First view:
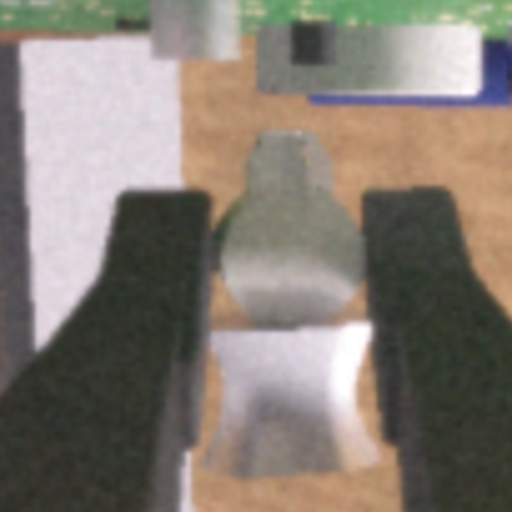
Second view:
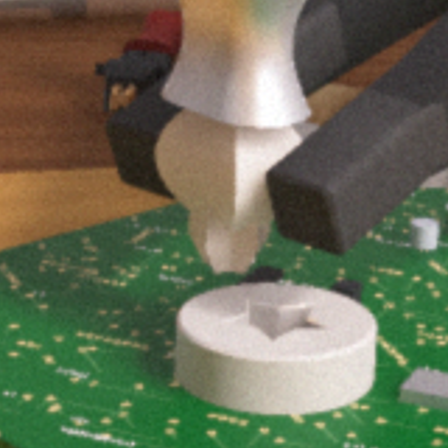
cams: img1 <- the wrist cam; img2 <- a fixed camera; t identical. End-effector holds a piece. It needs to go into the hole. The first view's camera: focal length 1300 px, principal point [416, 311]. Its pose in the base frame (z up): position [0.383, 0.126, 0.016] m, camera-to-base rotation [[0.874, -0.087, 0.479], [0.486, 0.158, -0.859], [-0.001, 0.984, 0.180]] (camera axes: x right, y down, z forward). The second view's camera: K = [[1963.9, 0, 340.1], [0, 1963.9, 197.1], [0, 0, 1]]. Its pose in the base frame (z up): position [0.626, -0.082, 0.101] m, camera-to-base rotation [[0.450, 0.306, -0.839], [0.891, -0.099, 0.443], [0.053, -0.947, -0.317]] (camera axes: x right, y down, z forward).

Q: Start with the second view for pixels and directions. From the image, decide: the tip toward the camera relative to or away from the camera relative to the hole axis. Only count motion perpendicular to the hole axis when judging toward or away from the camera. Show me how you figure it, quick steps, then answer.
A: The second view: tip at [228, 266], hole at [276, 318]
The first view: tip at [285, 131], hole at [367, 94]
Let g be the gap along the axis, d the offset away from the second view's camera, and s the offset to the right in the second view
s ≈ -5.6 mm
In the second view it looks 5.7 mm out along the axis: 0.93 g + 0.38 d + 0.01 s = 5.7
In the first view it looks -8.3 mm across the axis (right is positive): -0.61 d + 0.79 s = -8.3
Solving: g = 3.6 mm, d = 6.4 mm
Answer: away
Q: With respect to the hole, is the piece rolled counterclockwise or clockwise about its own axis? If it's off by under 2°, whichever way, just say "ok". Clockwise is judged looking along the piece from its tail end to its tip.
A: clockwise
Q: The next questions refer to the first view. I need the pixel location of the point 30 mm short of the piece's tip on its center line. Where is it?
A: [290, 420]
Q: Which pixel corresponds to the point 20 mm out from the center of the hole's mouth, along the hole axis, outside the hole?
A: [368, 288]
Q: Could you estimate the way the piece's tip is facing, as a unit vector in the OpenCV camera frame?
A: [0.00, -0.98, -0.18]
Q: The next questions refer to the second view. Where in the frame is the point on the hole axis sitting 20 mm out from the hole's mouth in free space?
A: [284, 147]
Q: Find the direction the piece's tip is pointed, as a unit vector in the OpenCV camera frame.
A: [-0.05, 0.95, 0.32]
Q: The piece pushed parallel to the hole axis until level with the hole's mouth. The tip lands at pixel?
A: [227, 295]
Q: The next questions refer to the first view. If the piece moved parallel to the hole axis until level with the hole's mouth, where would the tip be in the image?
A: [285, 94]
